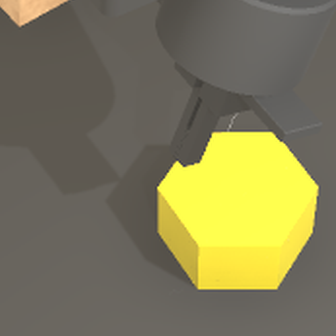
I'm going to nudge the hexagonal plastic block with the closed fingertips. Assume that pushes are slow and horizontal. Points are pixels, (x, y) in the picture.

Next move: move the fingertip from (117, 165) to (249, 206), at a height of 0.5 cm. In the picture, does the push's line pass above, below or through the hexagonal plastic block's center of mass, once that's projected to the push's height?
Above it

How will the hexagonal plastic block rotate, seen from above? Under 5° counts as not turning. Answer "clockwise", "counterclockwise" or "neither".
clockwise
